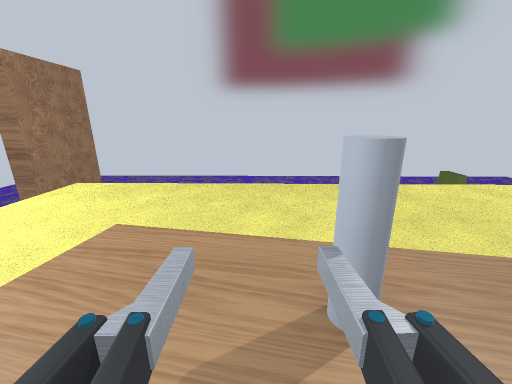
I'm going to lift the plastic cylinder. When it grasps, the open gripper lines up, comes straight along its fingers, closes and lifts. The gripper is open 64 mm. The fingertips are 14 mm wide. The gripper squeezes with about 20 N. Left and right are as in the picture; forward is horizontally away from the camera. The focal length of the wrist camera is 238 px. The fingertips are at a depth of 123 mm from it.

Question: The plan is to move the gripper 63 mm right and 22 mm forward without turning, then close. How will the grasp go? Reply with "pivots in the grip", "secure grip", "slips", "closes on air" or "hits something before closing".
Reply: secure grip

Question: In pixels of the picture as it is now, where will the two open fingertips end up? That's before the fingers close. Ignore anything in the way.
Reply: (307, 238) and (413, 238)

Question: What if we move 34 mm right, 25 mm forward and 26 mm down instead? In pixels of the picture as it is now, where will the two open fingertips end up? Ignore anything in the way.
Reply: (259, 272) and (357, 271)

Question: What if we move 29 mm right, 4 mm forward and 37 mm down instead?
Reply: (251, 311) and (362, 310)

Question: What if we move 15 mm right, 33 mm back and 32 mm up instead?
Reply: (205, 229) and (390, 228)

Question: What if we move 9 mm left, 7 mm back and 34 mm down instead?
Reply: (179, 322) and (299, 321)
